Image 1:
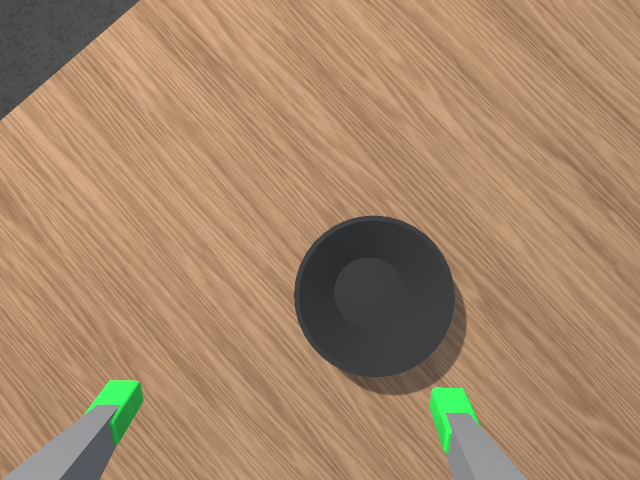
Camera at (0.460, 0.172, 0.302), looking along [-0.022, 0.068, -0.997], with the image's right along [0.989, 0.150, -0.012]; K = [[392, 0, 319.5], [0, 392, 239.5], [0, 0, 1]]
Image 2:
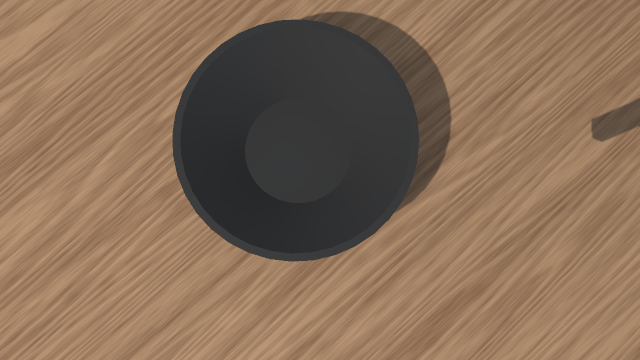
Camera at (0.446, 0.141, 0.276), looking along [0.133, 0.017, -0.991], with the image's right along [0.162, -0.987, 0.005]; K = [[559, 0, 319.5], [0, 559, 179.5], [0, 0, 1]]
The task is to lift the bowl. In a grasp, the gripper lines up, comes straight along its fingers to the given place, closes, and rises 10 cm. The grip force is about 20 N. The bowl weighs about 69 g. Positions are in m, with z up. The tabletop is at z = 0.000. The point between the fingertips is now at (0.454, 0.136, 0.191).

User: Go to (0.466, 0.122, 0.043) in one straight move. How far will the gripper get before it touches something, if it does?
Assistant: All the way
